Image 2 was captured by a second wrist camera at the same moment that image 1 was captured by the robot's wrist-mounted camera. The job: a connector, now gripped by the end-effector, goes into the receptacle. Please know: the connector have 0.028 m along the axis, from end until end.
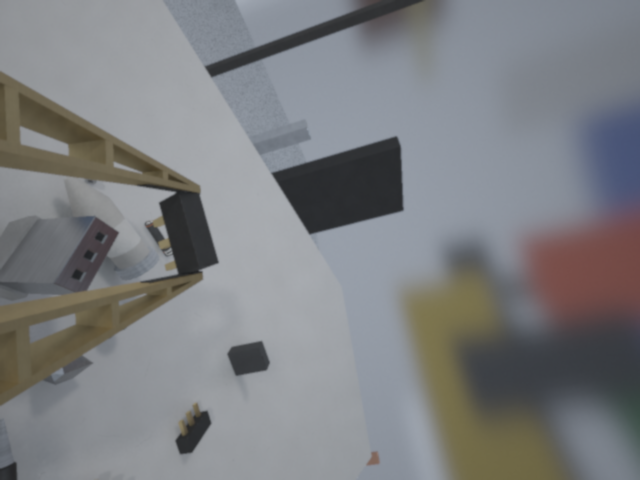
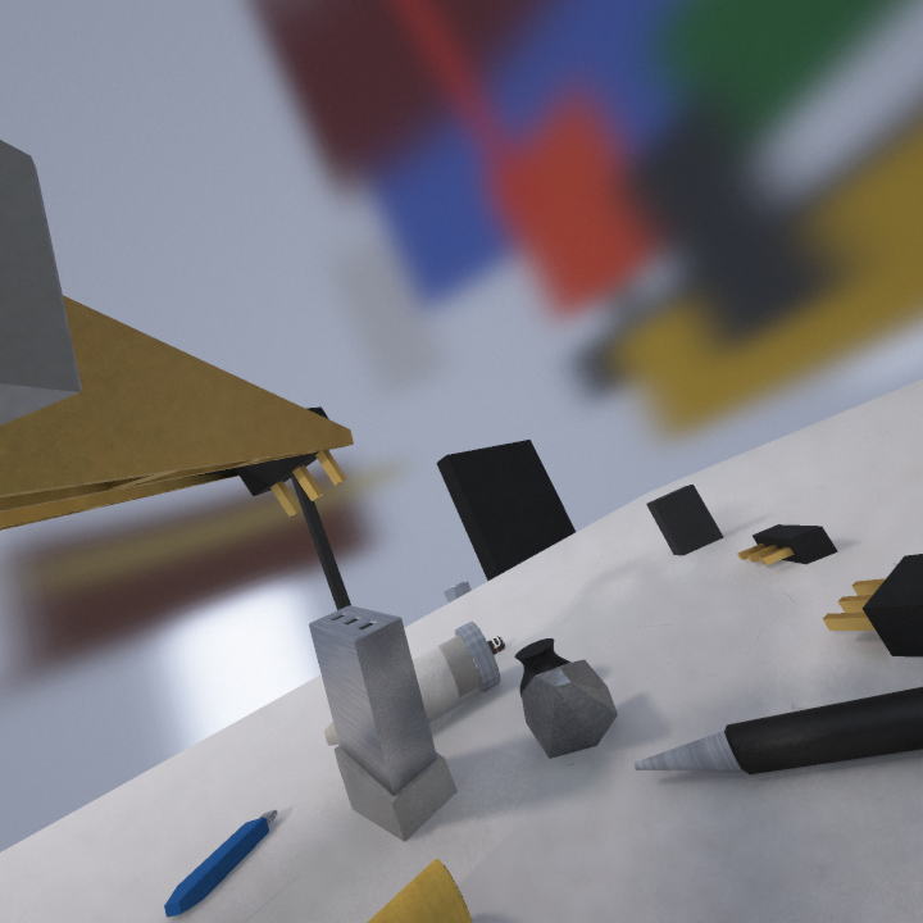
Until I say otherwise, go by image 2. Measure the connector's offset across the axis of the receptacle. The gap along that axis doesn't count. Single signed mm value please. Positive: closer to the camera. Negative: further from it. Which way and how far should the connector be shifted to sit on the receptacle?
6
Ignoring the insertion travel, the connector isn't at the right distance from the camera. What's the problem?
It's too far from the camera.
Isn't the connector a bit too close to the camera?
No
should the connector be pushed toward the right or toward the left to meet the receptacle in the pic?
toward the right
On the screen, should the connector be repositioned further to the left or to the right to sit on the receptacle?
It should be repositioned further to the right.
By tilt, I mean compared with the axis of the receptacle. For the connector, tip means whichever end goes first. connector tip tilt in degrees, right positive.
18
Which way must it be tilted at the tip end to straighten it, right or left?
left
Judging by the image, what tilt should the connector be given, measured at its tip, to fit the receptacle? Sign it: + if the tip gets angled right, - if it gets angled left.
-18°
